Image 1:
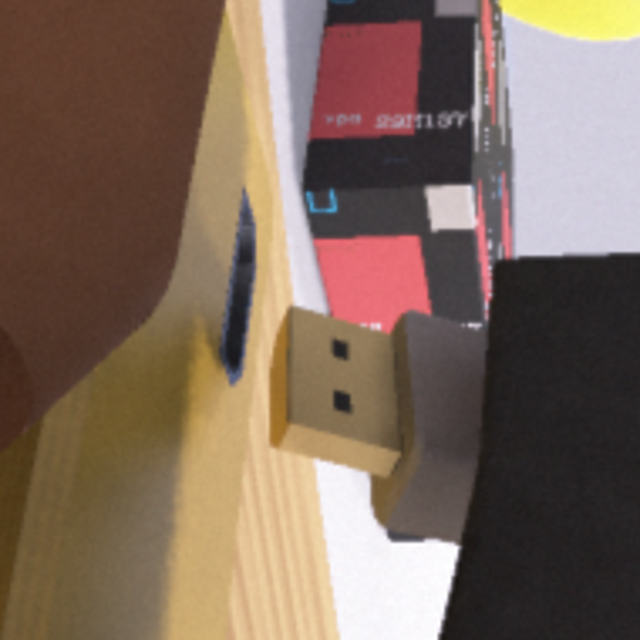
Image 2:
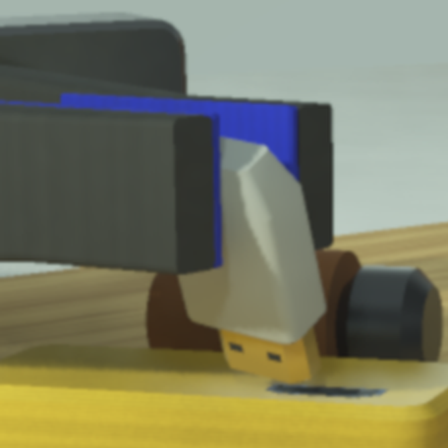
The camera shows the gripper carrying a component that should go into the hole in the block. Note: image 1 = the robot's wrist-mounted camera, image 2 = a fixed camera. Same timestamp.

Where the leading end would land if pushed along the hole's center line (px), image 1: [235, 382]
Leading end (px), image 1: [278, 381]
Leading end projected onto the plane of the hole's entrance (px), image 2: [270, 391]
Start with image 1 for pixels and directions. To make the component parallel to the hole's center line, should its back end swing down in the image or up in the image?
Up
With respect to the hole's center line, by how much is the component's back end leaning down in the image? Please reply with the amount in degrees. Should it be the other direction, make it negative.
+17
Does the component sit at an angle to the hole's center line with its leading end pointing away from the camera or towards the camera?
Towards
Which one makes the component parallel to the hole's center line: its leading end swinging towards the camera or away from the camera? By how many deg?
Away, 23 deg
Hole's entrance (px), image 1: [240, 293]
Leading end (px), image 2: [269, 367]
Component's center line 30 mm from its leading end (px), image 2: [227, 183]
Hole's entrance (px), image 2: [324, 391]
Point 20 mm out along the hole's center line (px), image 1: [497, 284]
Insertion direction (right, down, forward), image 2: [-0.01, 0.97, 0.23]
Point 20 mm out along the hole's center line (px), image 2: [323, 245]
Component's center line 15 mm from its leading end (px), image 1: [459, 431]
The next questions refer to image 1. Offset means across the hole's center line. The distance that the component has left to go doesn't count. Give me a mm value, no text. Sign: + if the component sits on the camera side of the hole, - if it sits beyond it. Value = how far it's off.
2.7
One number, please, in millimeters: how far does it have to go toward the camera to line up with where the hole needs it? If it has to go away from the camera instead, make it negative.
-2.7 mm
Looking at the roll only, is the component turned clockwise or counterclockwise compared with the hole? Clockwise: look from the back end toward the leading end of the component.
Clockwise
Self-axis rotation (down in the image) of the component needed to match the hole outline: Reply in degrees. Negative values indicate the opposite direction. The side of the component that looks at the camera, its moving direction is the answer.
+17
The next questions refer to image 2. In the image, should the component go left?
No
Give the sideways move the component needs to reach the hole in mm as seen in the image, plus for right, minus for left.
+7.4 mm
